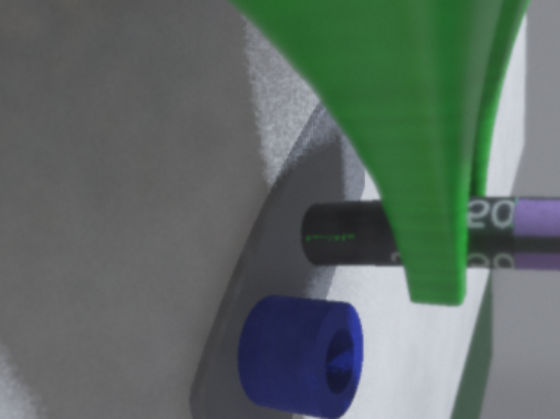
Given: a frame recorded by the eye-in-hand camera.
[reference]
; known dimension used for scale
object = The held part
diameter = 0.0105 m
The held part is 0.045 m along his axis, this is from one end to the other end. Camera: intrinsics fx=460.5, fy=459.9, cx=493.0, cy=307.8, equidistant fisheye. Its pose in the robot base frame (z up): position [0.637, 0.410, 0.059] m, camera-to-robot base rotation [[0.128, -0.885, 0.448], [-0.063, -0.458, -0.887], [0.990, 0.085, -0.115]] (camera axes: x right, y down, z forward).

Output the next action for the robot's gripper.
Tilt the held part's rear end 2° toward the bottom of the picture and 5° to the far side, pivoting on its leading end. Shift the held part 22 mm toward the bottom of the picture and 15 mm to the far side. Then push it straight in.

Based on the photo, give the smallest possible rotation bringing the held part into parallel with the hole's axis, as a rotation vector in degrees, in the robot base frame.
[5, 0, 0]

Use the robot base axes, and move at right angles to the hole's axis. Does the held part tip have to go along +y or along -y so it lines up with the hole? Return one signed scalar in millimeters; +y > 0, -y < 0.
-24

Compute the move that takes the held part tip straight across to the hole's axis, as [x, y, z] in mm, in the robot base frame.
[-13.4, -23.6, 0.0]

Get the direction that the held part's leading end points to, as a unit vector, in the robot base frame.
[0.00, -0.09, -1.00]
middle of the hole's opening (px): [340, 361]
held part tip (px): [316, 234]
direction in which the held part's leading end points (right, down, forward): [-0.98, -0.04, 0.20]
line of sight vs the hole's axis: 65°

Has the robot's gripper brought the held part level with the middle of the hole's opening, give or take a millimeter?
yes
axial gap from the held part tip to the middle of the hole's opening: 1 mm
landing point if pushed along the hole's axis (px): [313, 234]
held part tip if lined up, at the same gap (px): [343, 361]
